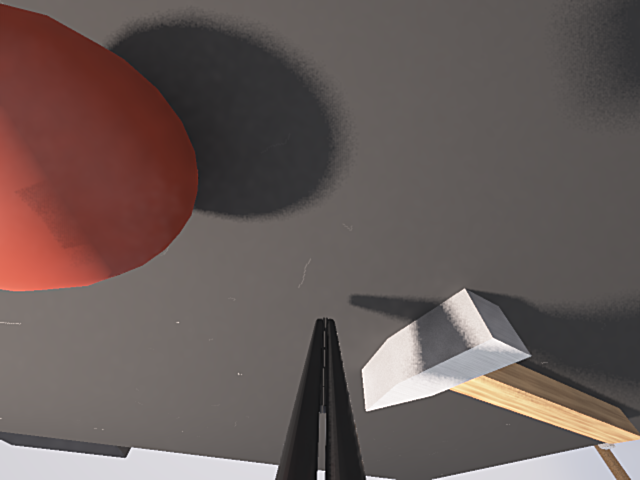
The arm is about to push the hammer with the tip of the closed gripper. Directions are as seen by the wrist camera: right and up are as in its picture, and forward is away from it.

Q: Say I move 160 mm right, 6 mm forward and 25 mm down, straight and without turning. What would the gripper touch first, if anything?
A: The hammer

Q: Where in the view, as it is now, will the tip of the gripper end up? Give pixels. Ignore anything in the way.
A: (632, 366)

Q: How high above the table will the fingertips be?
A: 22 mm

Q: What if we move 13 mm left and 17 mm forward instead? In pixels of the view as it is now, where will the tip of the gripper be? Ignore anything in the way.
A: (301, 312)

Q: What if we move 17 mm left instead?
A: (291, 323)

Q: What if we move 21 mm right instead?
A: (366, 322)

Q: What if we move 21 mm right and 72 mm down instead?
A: (366, 468)

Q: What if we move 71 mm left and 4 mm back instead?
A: (178, 325)
